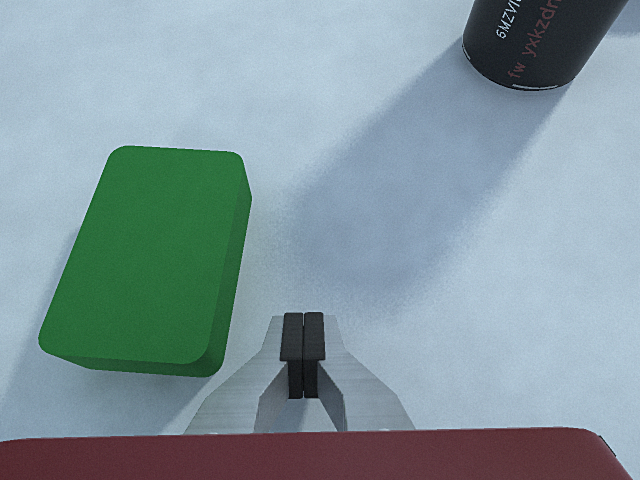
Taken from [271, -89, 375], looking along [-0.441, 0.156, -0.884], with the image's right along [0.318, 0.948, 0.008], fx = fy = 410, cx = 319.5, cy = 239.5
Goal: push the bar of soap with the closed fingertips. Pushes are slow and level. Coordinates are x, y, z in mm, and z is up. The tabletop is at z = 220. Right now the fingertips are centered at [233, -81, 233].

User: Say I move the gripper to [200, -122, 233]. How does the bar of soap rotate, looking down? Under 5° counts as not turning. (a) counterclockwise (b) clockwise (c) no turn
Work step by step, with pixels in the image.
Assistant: The push goes from [304, 330] to [171, 283].
In the image, it goes mostly left.
The center of mass is at [163, 254].
The push's line passes below the center of mass.
Pushing left, below the center of mass, turns it clockwise.
Answer: b

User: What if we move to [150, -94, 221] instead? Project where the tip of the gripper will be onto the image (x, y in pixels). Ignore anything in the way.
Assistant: [223, 179]
